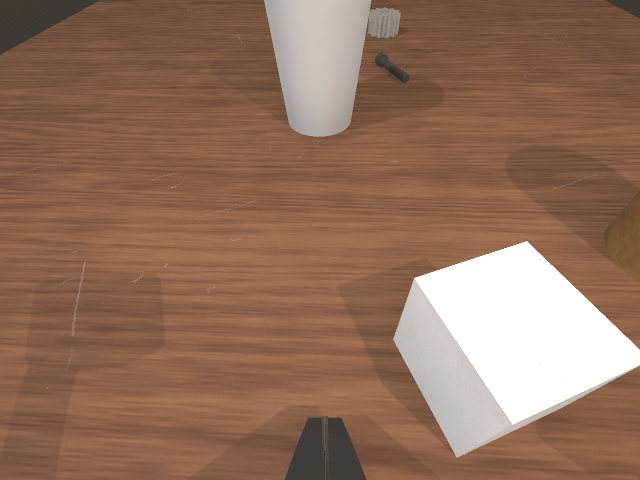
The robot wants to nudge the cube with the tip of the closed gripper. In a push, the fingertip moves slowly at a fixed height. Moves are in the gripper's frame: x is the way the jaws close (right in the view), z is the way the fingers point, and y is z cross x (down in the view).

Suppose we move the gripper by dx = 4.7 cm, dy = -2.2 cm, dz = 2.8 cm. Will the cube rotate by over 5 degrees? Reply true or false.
true

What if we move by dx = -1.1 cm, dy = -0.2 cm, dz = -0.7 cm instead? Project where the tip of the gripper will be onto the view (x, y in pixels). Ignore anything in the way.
(290, 436)

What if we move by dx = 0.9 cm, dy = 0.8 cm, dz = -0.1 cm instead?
(351, 447)
